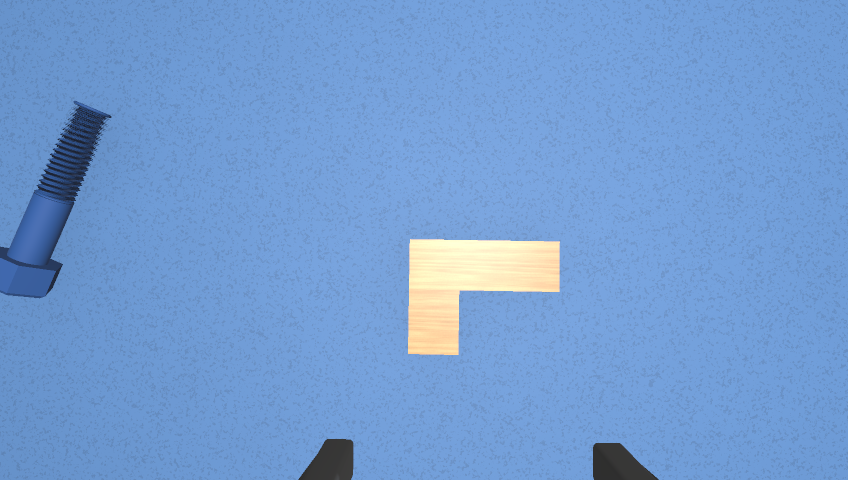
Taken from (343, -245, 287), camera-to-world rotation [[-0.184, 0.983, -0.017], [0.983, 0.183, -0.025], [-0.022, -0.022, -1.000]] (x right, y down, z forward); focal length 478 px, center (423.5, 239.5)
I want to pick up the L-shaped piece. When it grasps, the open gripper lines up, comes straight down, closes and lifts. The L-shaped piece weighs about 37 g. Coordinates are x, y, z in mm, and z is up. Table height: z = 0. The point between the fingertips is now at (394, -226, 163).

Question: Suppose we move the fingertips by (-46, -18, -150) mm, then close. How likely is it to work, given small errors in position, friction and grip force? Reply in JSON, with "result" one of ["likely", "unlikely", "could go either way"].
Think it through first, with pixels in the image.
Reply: Open fingertips: (381, 259) and (488, 260)
Their height above the table: 13 mm
Way in: a finger hits the L-shaped piece at (490, 267).
Answer: {"result": "unlikely"}
